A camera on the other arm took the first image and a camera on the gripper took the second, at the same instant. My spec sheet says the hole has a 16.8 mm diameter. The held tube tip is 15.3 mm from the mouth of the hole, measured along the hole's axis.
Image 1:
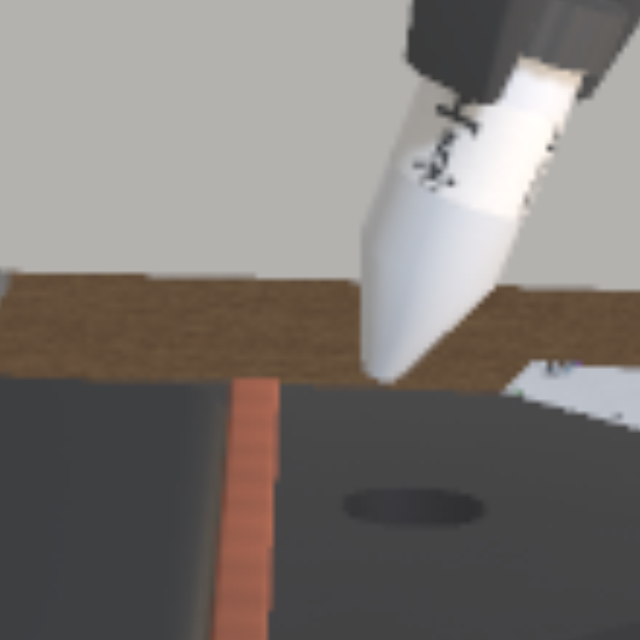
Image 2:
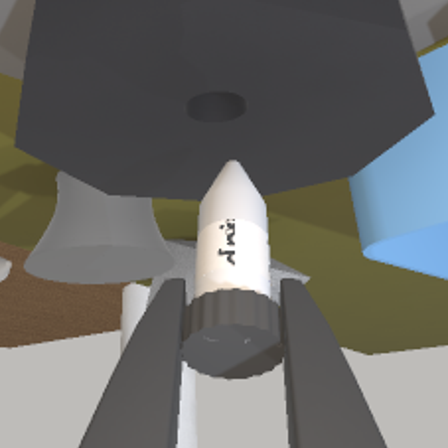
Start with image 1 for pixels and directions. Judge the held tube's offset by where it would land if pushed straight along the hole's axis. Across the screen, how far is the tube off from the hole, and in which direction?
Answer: 4 mm to the left

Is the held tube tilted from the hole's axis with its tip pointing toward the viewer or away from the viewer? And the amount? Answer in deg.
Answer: Away, 7.0 degrees

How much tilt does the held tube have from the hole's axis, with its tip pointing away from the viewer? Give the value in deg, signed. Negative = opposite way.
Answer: 7.0

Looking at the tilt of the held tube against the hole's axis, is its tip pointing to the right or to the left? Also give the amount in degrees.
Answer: Left, 20.6 degrees

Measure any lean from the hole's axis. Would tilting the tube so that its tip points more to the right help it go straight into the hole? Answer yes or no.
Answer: yes

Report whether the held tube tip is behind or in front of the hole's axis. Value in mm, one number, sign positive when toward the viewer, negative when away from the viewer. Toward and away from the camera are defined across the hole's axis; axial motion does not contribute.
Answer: 2

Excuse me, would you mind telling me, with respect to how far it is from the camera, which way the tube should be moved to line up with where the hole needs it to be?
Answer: Farther from the camera
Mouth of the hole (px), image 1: (413, 506)
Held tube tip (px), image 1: (378, 373)
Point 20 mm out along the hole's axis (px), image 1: (418, 329)
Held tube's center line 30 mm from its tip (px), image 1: (482, 124)
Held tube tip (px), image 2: (232, 166)
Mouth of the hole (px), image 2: (216, 107)
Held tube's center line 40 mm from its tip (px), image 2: (232, 316)
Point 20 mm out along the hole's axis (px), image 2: (220, 180)
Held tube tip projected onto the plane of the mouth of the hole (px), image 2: (228, 112)
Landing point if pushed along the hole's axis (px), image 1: (375, 509)

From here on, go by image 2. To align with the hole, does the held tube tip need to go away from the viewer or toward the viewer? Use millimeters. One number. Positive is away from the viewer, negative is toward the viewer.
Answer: -3

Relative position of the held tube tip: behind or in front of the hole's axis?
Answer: Behind
